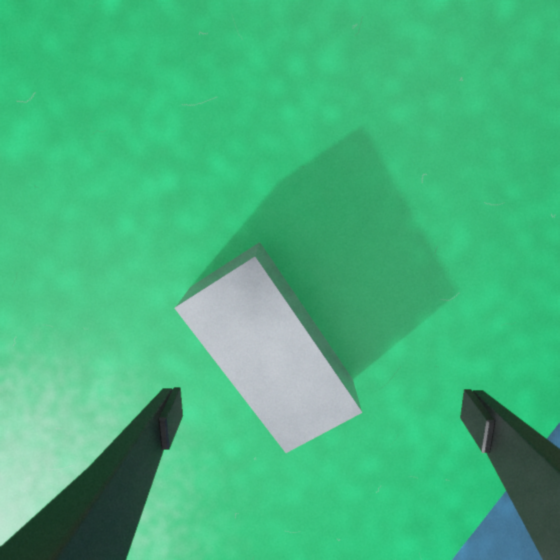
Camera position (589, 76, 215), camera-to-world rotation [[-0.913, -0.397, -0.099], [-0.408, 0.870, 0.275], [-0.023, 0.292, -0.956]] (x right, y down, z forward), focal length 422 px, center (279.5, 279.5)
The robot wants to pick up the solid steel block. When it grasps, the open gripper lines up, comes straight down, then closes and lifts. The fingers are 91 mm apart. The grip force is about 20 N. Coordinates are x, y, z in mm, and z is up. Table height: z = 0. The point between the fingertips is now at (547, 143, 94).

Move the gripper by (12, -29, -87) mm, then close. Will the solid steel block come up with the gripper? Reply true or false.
false

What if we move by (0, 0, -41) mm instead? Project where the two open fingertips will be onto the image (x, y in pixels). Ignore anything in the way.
(205, 346) and (422, 347)
